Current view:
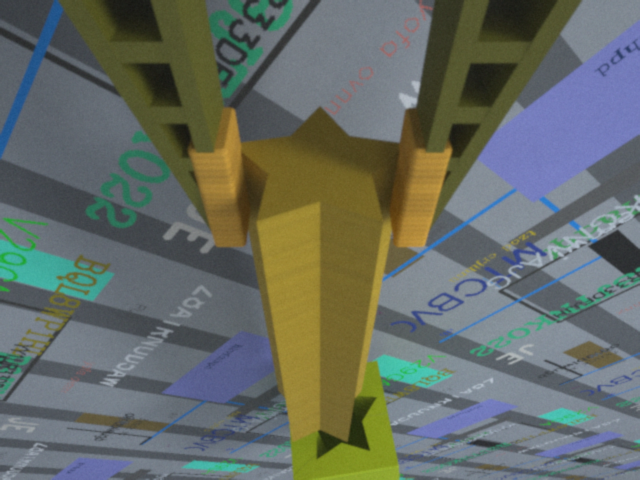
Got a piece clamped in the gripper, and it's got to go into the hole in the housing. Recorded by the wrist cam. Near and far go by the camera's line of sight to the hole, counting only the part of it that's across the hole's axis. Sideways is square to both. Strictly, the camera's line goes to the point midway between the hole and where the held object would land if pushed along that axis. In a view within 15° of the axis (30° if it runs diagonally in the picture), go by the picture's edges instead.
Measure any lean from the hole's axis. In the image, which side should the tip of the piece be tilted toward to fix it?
Right
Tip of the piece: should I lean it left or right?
Right.
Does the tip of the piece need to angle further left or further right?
Further right
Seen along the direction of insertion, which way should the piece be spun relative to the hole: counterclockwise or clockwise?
It should be spun counterclockwise.
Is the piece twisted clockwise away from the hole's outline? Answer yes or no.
Yes
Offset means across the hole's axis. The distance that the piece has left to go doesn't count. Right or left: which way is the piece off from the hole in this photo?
It's off to the left.
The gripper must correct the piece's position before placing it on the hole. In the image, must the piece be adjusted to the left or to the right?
To the right
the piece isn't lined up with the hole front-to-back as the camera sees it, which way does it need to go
forward, toward the camera
